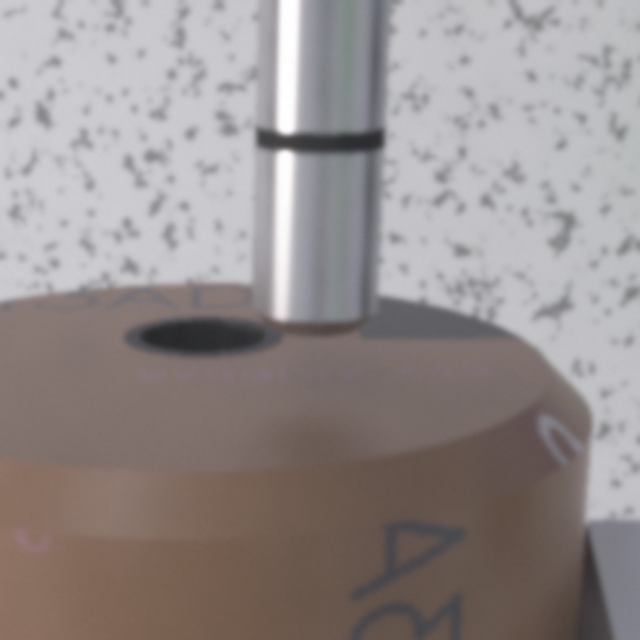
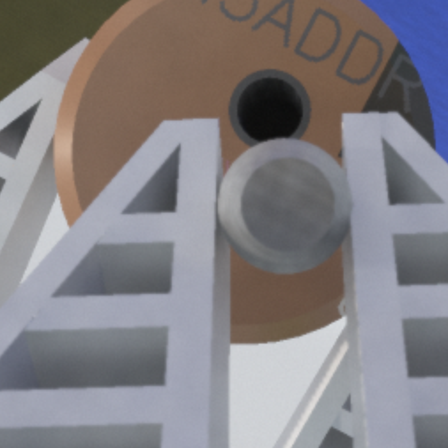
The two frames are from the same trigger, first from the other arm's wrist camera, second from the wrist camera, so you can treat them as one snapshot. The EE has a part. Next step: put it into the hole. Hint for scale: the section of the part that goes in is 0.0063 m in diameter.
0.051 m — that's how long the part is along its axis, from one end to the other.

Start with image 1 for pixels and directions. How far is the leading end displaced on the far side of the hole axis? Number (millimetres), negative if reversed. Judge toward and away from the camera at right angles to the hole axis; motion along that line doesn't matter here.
-9
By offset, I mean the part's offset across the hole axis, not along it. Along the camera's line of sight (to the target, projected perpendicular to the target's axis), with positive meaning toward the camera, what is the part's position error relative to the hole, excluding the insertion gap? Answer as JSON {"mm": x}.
{"mm": 9}
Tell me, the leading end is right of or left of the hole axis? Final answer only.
right
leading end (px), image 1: (314, 327)
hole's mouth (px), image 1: (203, 336)
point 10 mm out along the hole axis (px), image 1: (202, 154)
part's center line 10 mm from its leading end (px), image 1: (320, 124)
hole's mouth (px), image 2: (269, 110)
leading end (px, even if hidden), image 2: (275, 212)
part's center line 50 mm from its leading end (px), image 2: (287, 205)
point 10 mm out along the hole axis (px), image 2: (268, 104)
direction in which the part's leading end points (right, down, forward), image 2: [-0.01, -0.01, 1.00]
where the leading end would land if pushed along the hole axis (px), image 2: (275, 212)
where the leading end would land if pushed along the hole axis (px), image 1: (313, 381)
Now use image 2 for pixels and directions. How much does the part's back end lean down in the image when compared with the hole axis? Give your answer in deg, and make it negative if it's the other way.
-1
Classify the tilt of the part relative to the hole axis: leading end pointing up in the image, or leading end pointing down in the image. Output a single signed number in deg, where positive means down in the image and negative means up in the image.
+1
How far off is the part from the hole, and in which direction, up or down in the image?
11 mm down
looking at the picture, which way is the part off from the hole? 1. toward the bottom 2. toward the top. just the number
1
